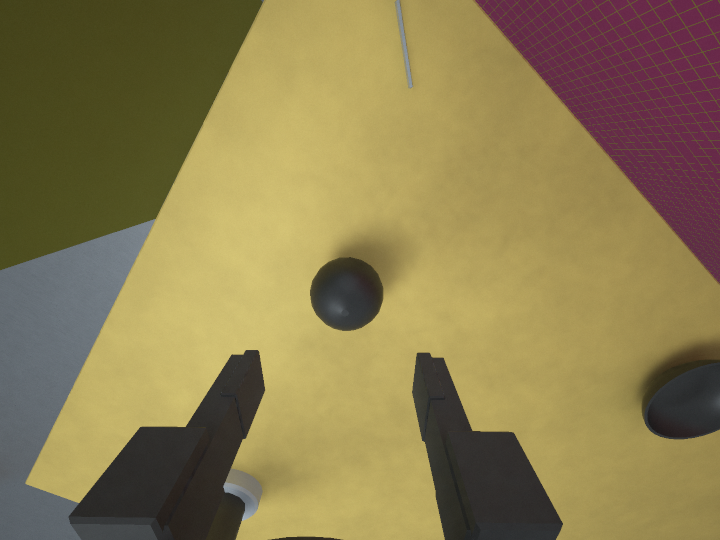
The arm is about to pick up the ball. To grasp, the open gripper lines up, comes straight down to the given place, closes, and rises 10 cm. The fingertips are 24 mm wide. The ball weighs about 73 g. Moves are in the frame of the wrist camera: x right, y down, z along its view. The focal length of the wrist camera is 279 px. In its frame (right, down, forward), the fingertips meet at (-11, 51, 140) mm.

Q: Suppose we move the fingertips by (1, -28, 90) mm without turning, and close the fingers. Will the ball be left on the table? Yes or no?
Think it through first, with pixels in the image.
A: Open fingertips: (301, 297) and (393, 298)
Their height above the table: 38 mm
Way in: clear.
The fingers overlap it by 24 mm from their tips.
Width at the pads: 58 mm
Once gripped, the pads press on it about 10° from head-on.
Weight: about 73 g
Center of mass: (347, 293), 0 mm horizontally from the middle of where it's gripped
The pads can hold that.
Answer: No

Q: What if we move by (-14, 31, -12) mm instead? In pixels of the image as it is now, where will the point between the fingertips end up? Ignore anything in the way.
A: (306, 448)

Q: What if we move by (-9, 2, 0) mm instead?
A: (321, 376)

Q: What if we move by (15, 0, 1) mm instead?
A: (367, 371)

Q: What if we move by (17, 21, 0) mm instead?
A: (371, 414)
